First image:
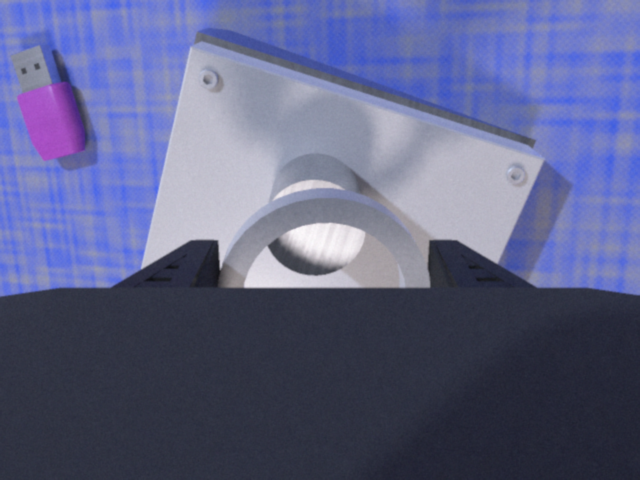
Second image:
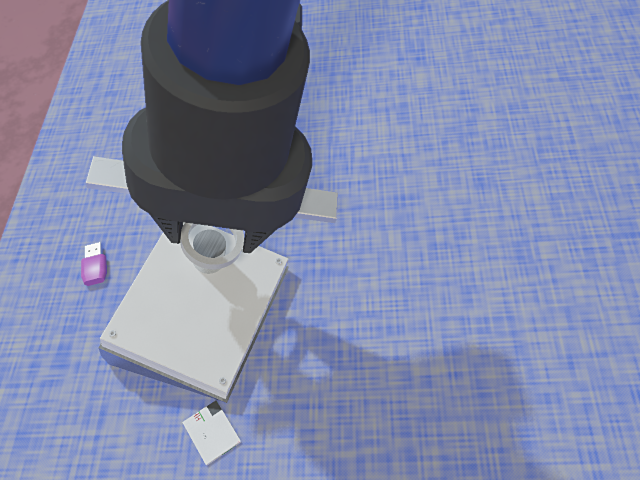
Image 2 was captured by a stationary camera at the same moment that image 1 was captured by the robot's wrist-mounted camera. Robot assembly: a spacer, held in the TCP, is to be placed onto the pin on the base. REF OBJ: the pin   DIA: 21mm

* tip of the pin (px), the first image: x=314, y=229
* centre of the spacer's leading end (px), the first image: x=322, y=285
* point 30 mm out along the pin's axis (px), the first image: x=312, y=293
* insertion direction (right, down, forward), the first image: [0.00, -0.37, 0.93]
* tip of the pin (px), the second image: x=209, y=243
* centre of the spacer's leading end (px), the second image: x=211, y=241
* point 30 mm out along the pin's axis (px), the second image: x=211, y=220
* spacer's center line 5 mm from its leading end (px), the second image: x=212, y=237
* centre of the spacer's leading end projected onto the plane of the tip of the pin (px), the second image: x=211, y=252
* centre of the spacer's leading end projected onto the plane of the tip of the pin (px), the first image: x=322, y=256

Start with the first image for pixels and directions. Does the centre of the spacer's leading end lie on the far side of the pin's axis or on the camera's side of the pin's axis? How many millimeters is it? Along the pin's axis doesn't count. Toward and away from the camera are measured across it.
6.0 mm to the far side

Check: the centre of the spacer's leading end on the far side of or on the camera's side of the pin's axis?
far side

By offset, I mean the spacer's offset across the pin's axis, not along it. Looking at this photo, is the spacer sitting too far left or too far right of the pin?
It's sitting too far right.

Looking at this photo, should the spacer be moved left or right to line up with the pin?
It should be moved left.

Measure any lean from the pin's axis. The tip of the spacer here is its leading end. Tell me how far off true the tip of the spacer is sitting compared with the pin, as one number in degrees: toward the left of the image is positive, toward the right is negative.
4°

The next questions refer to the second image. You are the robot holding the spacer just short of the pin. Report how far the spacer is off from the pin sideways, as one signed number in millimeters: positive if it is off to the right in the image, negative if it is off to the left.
+1.2 mm

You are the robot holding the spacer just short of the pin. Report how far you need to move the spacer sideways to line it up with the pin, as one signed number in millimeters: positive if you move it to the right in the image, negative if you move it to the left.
-1.2 mm

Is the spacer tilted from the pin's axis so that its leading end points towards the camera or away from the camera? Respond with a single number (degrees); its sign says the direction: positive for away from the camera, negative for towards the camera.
-1
